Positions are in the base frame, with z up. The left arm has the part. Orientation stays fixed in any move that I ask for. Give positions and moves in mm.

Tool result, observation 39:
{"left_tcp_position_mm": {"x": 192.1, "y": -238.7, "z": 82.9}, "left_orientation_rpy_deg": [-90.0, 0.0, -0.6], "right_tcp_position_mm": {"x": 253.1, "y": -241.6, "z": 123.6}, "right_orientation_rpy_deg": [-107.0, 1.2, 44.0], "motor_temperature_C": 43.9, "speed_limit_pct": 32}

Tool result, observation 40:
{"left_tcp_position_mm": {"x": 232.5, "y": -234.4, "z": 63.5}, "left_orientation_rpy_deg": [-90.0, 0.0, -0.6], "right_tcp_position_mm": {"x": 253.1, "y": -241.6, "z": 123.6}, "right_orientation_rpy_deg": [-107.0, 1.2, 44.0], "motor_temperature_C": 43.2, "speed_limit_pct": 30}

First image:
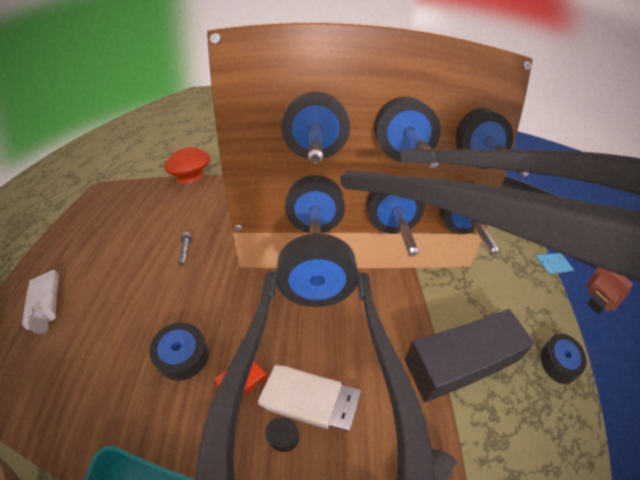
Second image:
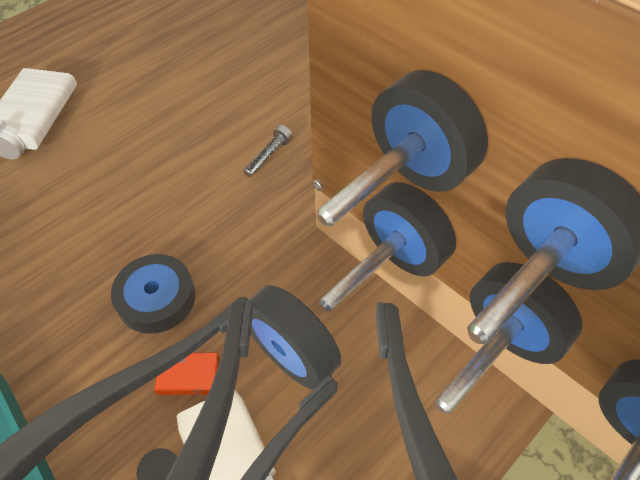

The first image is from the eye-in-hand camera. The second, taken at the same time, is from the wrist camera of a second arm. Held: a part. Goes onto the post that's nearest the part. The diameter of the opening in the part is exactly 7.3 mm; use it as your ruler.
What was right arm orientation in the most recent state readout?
[-107.0, 1.2, 44.0]
